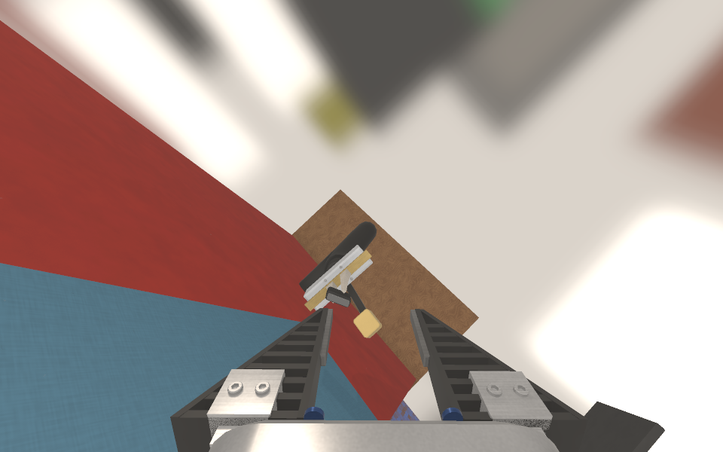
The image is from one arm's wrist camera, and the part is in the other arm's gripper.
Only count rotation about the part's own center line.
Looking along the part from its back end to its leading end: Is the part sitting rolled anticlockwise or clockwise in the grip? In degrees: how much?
27 degrees clockwise

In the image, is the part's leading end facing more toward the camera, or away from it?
toward
